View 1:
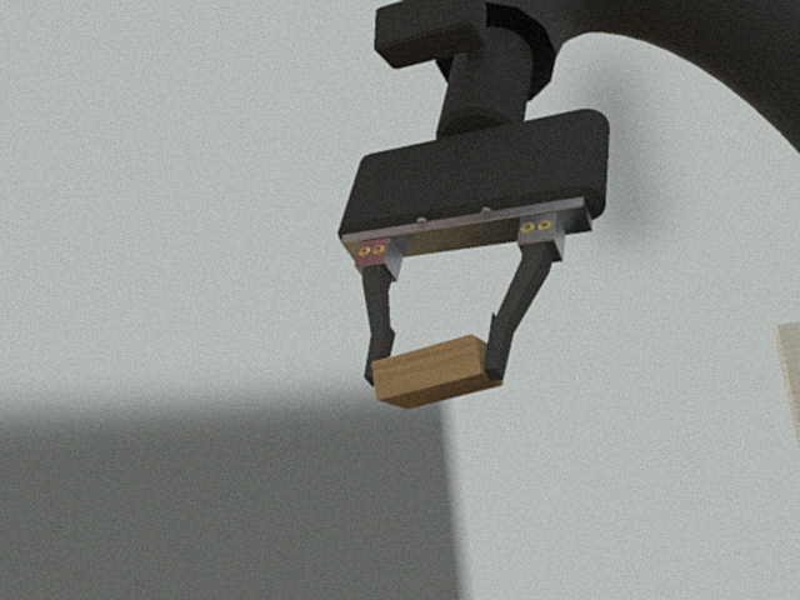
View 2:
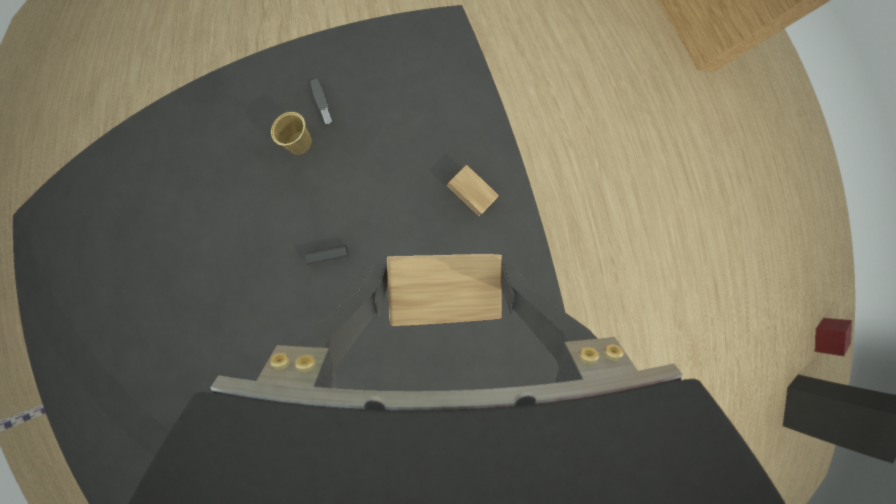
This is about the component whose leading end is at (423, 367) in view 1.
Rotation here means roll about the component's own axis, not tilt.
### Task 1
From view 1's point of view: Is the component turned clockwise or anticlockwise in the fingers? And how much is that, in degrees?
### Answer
Anticlockwise, 11°
